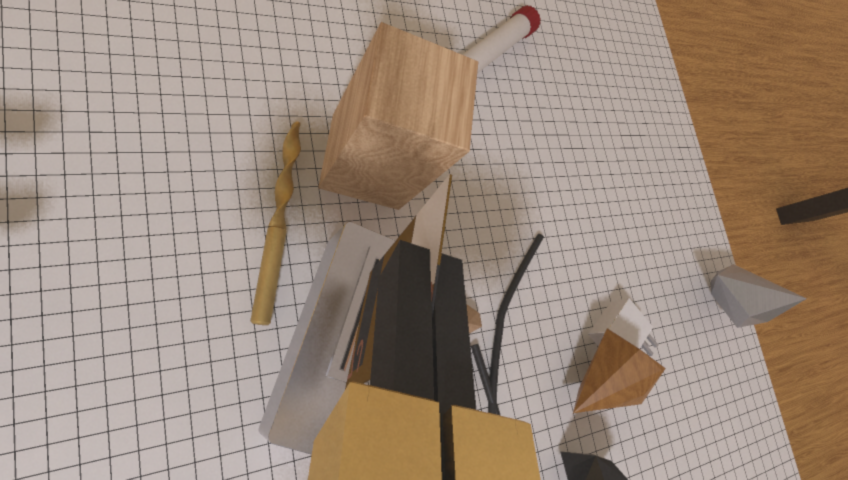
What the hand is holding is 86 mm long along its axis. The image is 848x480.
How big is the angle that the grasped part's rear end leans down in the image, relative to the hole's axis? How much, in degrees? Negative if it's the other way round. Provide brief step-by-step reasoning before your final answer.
Tip at (358, 329)
50 mm back along its center line: (397, 292)
If it were straight, that would be at (401, 317)
The difference has a component of 25.0 px up in the image
At about 2.98 px/mm, that's 25.0 / 2.98 = 8.4 mm
Its rear end leans asin(8.4 / 50) = 10° that way, so its tip points down in the image
Answer: -10
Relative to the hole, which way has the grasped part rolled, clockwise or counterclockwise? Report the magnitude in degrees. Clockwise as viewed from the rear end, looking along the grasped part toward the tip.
Counterclockwise, 4°
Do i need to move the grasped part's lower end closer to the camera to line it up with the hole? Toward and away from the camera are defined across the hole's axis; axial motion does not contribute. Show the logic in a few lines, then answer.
Tip at (358, 329), hole at (361, 311)
Gap along the axis ≈ 19.3 mm
Pushed straight in, it lands at (346, 333)
Its miss has a component of 20.6 px closer to the camera
Scale that way ≈ 2.1 px/mm
Offset = 20.6 / 2.1 = 9.8 mm
Answer: No
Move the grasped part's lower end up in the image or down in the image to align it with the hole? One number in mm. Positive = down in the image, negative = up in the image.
-7.2
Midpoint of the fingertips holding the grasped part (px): (419, 266)
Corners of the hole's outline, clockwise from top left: (376, 259), (379, 260), (344, 367), (341, 366)
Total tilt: 10°
